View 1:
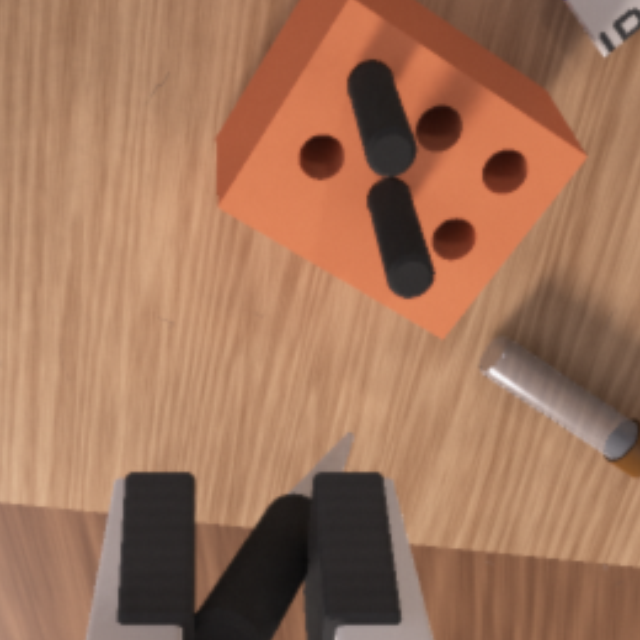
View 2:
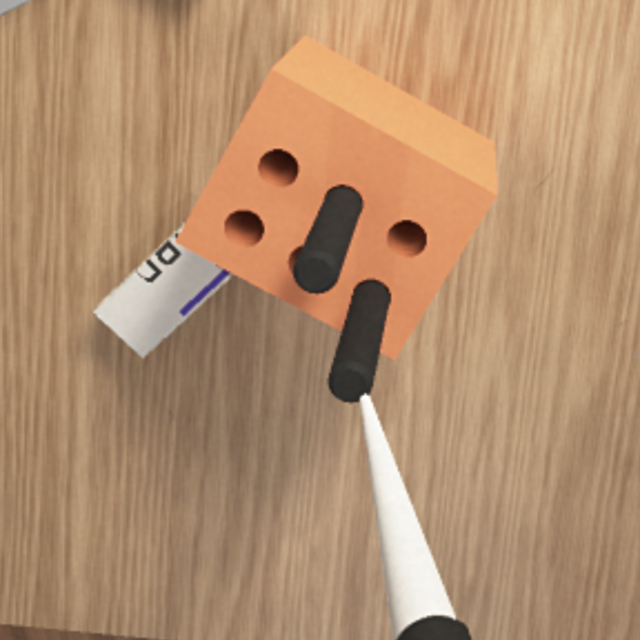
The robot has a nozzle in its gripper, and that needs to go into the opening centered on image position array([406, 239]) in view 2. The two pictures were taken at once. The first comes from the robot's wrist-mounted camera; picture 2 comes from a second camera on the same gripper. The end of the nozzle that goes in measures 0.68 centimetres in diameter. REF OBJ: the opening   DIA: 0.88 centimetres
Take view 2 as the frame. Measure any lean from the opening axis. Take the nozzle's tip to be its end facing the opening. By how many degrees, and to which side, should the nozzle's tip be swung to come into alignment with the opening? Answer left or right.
19.1 degrees, right

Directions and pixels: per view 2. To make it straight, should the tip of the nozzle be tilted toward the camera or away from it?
The tip should be tilted 8.6° away from the camera.

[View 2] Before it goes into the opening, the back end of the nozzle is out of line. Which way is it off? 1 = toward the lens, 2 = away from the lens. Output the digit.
2

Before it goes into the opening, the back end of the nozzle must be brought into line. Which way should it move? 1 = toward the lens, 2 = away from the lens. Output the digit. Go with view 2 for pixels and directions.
1

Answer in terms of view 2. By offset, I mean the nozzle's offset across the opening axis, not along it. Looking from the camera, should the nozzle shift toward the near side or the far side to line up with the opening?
Far side

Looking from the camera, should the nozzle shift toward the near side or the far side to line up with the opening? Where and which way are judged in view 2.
Far side

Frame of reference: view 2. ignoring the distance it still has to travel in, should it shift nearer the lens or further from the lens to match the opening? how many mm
further from the lens, 11.6 mm
